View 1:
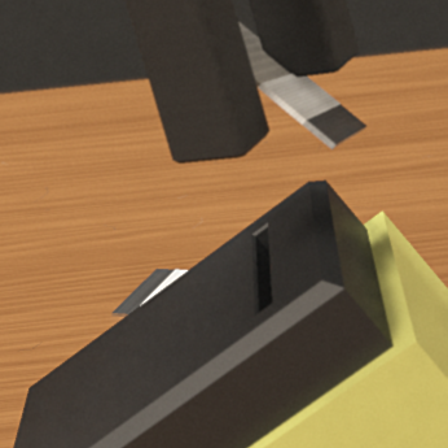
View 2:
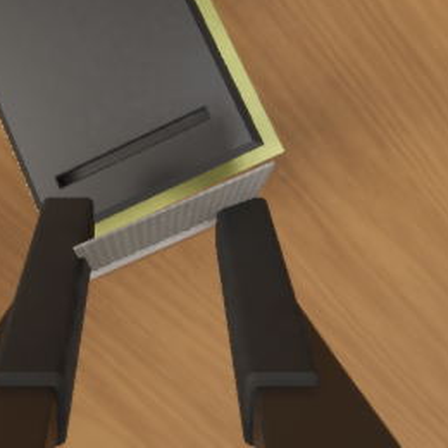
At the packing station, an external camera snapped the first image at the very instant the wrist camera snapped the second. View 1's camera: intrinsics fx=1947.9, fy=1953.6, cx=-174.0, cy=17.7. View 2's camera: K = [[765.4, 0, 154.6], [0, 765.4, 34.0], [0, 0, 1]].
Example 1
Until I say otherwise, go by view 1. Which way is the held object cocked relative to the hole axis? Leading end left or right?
right
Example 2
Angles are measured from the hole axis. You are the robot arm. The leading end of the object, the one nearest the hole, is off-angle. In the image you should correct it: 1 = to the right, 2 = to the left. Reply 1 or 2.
2
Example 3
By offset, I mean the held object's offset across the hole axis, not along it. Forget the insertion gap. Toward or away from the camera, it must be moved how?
Away from the camera
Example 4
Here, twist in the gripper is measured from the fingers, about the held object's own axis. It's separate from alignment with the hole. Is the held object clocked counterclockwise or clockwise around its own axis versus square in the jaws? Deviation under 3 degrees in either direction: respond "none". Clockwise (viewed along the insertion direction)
counterclockwise
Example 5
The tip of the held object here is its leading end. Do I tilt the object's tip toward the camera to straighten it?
No.
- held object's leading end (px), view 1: (350, 137)
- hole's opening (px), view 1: (261, 266)
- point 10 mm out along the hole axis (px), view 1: (205, 199)
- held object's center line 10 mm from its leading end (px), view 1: (280, 79)
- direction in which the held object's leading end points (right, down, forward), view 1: [0.72, 0.64, -0.28]
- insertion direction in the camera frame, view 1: [0.65, 0.76, 0.02]
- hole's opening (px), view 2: (132, 147)
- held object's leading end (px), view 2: (171, 245)
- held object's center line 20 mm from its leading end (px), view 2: (174, 221)
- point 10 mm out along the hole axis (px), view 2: (121, 148)
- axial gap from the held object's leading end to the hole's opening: 5.8 mm
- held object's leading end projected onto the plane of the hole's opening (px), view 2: (175, 240)
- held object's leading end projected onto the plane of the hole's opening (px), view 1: (383, 176)
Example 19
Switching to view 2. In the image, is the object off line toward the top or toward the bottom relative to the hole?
Toward the bottom
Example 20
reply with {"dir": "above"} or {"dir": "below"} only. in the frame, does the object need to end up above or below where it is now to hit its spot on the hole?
{"dir": "above"}
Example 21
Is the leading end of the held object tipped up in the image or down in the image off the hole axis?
down
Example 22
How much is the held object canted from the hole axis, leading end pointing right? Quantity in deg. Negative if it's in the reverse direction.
-8
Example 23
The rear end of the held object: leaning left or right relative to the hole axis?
right
